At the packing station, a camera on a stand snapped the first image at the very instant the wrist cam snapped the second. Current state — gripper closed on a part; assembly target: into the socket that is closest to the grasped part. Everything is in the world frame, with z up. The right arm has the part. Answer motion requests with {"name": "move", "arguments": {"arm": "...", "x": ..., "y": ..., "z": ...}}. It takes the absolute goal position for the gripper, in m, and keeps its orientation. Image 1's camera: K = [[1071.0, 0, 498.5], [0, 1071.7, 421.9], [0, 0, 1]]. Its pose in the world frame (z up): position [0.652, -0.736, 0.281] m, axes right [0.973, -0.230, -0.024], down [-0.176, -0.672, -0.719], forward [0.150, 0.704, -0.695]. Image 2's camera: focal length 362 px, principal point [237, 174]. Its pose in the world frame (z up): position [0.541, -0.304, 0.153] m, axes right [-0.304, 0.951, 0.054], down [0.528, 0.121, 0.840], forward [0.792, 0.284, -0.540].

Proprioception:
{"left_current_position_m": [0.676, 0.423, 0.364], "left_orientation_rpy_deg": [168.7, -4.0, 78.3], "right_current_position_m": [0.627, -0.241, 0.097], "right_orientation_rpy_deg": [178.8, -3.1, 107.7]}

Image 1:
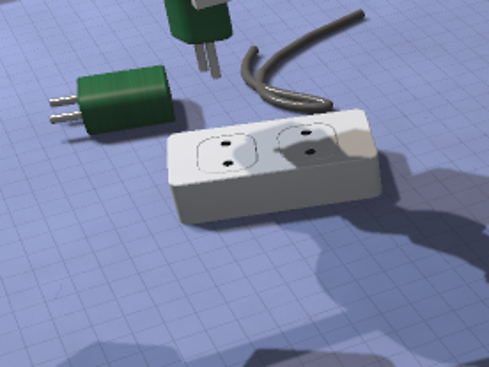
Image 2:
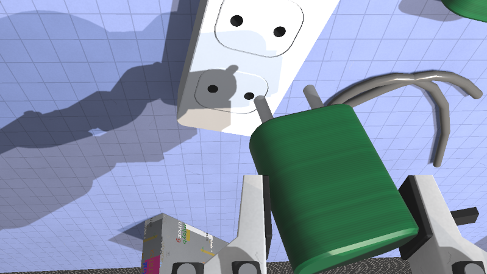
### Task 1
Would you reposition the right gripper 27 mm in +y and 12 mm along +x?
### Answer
{"name": "move", "arguments": {"arm": "right", "x": 0.639, "y": -0.214, "z": 0.097}}
